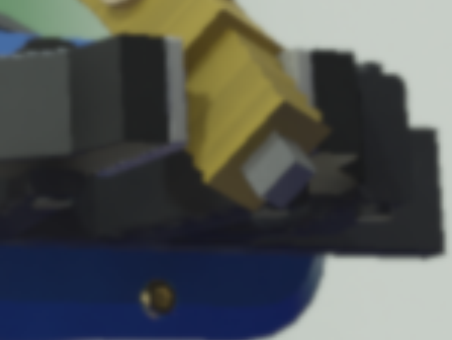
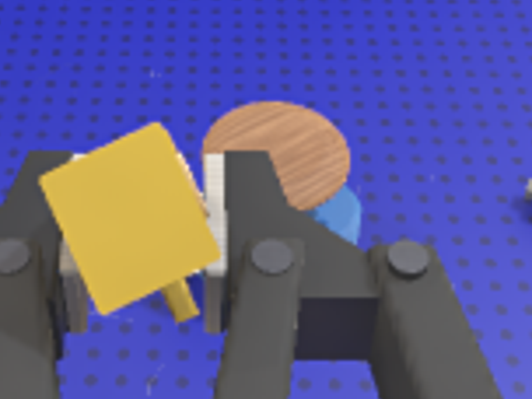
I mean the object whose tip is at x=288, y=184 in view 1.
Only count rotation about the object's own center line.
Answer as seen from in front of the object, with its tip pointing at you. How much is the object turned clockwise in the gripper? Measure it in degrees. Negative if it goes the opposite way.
25.2
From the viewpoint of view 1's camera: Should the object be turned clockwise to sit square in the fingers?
no
